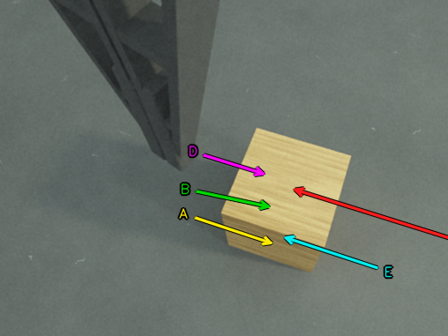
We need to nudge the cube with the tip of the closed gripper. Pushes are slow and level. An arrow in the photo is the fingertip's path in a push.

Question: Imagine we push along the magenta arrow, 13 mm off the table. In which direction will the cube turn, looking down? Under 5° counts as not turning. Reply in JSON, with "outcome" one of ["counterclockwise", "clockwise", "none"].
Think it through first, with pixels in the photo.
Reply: The push goes from (204, 155) to (262, 173).
In the photo, it goes mostly right.
The center of mass is at (285, 203). Projected to the push's height, it's at (284, 211).
The push's line passes above the center of mass.
Pushing right, above the center of mass, turns it clockwise.
Answer: {"outcome": "clockwise"}
